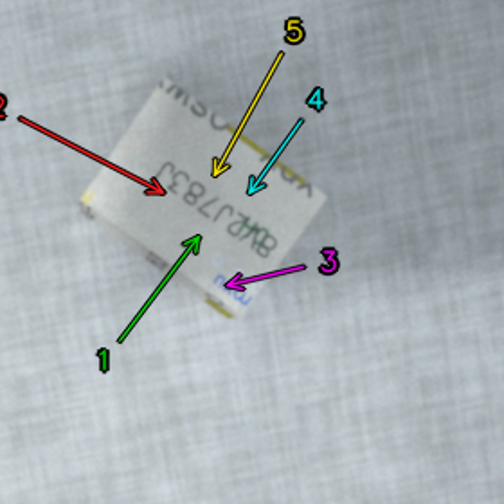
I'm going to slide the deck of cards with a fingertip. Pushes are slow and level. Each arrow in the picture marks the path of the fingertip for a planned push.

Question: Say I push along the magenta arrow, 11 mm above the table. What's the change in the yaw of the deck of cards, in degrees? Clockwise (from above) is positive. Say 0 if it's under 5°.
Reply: 24
